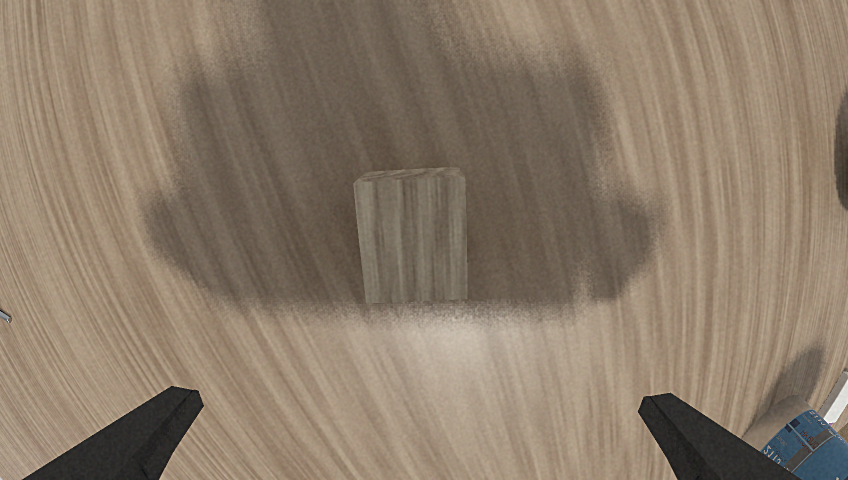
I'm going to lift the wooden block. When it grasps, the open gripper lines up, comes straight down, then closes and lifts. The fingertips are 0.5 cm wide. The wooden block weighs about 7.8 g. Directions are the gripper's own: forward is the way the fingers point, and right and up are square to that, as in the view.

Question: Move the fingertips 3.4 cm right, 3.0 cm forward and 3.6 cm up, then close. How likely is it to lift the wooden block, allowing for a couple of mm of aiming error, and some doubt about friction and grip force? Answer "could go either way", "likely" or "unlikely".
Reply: likely
